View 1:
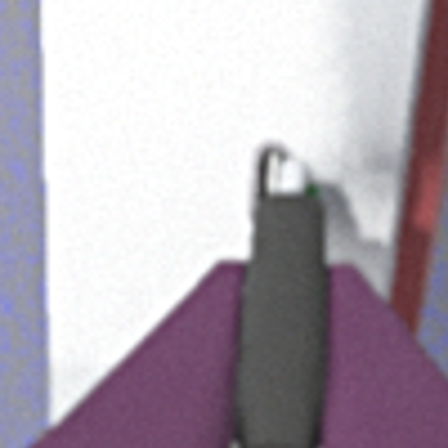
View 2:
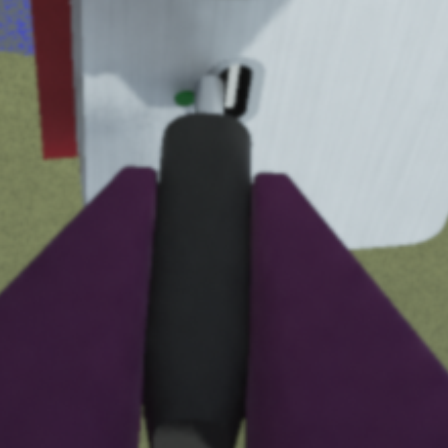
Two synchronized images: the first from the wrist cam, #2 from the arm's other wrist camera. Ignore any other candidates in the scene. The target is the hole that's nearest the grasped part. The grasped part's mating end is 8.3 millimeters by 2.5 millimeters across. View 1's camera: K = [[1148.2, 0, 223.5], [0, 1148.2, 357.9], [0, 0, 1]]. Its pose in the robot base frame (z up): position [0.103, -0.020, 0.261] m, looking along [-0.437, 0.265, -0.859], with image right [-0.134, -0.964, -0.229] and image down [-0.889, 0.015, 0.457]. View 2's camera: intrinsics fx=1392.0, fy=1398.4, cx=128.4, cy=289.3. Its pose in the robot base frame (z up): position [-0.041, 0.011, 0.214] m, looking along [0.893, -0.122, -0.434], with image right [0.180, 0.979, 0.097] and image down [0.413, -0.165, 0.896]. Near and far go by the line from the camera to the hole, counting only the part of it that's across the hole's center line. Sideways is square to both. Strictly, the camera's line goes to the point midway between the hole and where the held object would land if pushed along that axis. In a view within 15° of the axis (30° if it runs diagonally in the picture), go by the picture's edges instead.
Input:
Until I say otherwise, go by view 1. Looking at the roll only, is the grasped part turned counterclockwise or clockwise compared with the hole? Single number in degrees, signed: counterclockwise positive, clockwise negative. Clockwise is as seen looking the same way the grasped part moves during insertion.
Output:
0.7
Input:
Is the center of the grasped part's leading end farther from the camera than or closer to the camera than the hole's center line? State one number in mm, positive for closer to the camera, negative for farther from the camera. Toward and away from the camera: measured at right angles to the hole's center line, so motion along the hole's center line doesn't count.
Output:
1.3
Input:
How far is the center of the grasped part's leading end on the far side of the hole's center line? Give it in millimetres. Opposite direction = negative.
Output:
-1.3
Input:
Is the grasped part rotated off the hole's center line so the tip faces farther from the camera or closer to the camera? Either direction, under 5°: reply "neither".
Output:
closer
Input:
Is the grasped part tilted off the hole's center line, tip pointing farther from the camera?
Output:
no
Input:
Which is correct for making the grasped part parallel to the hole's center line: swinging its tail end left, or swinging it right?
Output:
left
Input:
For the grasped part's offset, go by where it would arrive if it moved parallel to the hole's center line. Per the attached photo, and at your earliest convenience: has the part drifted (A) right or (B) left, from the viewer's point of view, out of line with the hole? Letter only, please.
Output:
A
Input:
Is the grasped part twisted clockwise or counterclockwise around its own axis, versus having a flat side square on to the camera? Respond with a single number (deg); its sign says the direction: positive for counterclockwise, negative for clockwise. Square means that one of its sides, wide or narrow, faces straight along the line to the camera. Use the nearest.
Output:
0.0
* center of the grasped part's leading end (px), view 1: (290, 190)
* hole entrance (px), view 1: (270, 187)
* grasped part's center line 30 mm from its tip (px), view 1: (280, 401)
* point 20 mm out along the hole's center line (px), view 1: (228, 257)
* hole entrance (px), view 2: (233, 93)
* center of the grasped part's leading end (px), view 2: (208, 111)
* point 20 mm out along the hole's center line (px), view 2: (264, 295)
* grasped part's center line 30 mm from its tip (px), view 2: (195, 368)
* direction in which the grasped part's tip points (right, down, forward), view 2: [0.07, -0.72, 0.69]
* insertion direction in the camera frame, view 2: [-0.10, -0.90, 0.43]
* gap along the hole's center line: 1.4 mm
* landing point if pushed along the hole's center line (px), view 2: (206, 98)
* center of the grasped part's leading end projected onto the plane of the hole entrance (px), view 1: (292, 186)
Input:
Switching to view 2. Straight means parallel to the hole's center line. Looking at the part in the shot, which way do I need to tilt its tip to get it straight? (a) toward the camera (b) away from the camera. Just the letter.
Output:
a
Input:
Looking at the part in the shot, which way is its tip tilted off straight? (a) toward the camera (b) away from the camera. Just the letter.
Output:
b
